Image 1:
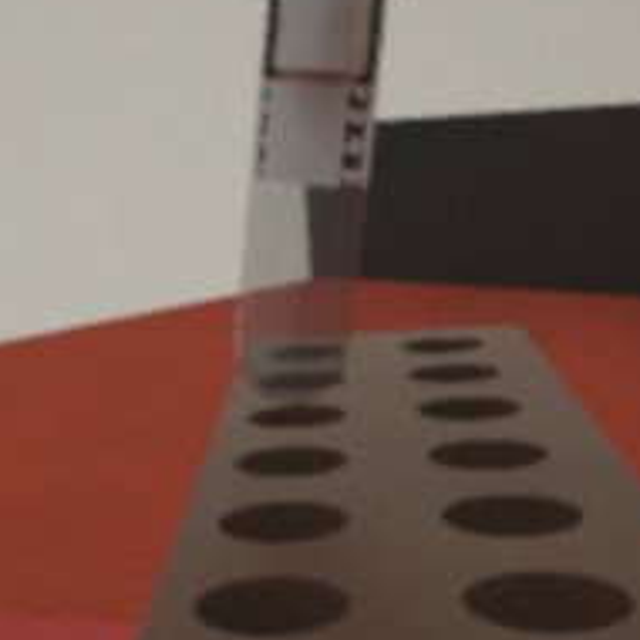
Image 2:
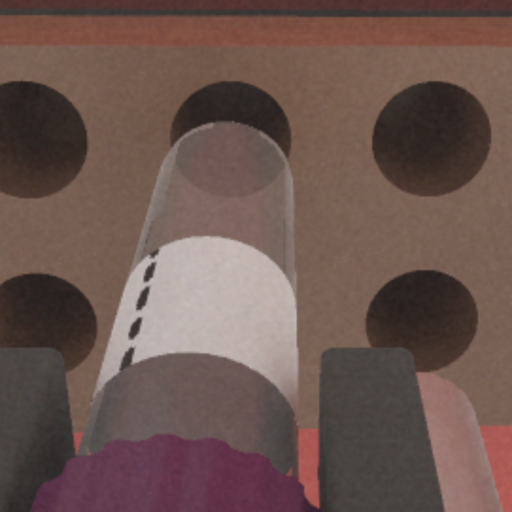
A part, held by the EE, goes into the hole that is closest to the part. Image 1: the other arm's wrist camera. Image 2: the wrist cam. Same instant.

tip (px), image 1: (286, 399)
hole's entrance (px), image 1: (290, 461)
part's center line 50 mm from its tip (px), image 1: (314, 123)
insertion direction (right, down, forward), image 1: [0.09, 0.98, 0.19]
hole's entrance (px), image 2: (230, 140)
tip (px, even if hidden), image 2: (229, 159)
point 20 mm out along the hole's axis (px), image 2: (228, 176)
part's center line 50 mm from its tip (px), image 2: (202, 364)
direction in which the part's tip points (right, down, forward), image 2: [0.00, -0.41, 0.91]
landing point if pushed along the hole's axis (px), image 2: (231, 139)
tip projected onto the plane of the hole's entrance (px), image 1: (290, 461)

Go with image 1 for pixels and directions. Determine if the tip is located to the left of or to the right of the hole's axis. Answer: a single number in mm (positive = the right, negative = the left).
-0.1

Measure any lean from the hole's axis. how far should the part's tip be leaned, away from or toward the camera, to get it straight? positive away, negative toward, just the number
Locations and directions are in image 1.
-2.7°

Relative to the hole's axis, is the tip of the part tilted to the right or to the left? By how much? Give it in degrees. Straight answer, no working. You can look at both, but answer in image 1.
left, 9.0°

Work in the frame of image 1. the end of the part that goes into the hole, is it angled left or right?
left

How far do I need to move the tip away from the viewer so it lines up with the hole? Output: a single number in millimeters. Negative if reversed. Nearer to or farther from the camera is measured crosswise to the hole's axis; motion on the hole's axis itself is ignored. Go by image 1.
0.0
